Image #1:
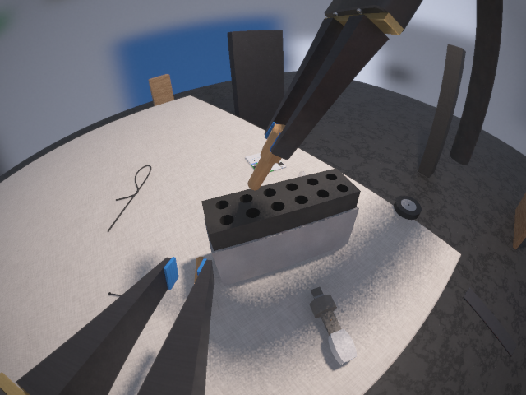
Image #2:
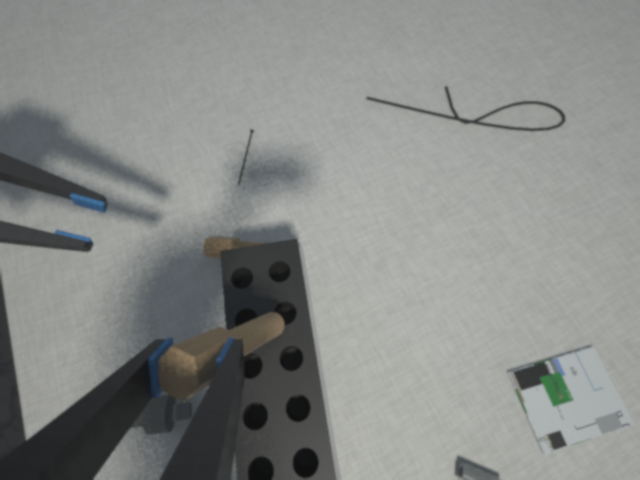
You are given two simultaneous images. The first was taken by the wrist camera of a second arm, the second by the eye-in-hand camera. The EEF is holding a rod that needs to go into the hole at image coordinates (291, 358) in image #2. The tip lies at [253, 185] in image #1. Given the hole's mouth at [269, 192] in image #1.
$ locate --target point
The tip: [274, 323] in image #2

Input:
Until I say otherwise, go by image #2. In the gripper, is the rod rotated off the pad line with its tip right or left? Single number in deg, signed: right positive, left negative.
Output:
19
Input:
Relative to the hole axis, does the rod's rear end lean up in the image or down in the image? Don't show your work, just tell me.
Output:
down
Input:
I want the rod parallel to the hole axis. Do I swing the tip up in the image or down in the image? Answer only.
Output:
down
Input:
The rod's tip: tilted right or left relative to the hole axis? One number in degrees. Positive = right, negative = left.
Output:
19
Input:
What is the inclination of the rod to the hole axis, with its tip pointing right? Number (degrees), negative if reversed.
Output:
19
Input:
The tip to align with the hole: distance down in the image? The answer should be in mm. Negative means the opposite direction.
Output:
16.4
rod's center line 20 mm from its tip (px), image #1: [260, 172]
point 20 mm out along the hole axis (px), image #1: [269, 176]
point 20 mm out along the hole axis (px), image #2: [288, 357]
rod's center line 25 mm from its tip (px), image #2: [248, 336]
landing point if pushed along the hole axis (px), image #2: [278, 327]
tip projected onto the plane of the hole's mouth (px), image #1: [254, 199]
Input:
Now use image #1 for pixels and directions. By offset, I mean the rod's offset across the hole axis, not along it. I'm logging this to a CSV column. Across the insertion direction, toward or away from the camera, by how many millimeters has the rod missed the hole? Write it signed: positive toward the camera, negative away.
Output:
9.8
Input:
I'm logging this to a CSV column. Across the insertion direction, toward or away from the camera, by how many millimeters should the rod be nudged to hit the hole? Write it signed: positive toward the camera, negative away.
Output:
-9.8
